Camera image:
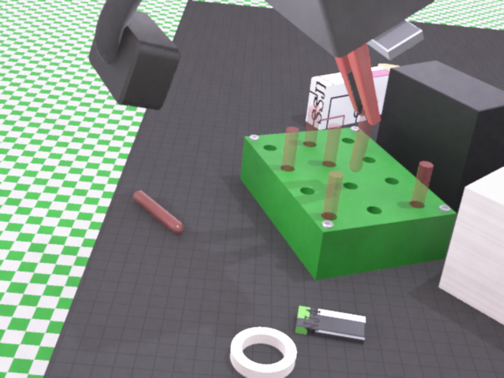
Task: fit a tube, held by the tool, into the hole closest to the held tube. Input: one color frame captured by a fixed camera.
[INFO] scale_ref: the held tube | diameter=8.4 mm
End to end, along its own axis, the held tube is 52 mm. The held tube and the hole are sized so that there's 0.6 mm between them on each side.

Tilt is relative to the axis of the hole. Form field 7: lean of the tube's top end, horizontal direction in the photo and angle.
Right, 2.7°
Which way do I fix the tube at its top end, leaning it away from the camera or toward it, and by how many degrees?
Away from the camera, 4.4°
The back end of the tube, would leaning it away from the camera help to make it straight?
Yes
